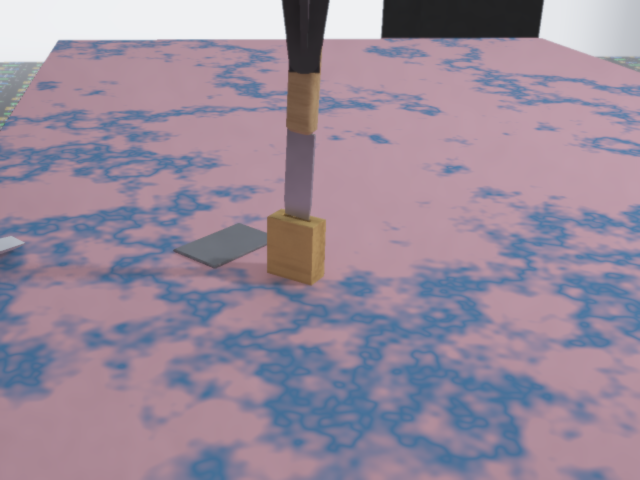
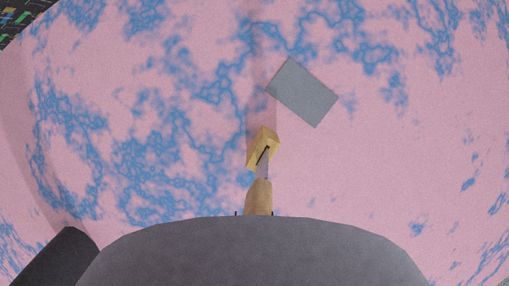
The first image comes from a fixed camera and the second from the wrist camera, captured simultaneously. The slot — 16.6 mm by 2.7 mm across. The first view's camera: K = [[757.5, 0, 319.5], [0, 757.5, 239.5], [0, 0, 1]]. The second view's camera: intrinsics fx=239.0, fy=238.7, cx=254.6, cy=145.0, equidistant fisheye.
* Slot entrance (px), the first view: (296, 217)
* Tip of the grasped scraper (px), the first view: (297, 216)
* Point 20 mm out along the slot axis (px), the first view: (297, 180)
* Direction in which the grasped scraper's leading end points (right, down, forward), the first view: [-0.06, 0.88, 0.46]
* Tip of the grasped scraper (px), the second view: (262, 156)
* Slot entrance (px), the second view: (262, 155)
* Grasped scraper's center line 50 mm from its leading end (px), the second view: (259, 192)
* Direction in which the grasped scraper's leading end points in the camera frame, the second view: [0.06, -0.32, 0.94]
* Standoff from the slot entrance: 0.6 mm
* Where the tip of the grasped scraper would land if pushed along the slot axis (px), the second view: (262, 156)
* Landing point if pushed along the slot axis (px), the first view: (297, 217)
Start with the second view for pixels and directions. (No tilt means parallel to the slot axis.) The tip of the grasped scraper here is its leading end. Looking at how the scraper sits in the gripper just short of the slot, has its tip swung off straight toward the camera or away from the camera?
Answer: Its tip has swung 2° toward the camera.
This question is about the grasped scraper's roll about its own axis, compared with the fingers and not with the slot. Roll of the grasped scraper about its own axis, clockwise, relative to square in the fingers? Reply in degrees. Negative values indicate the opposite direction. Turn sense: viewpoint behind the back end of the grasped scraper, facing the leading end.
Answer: 27
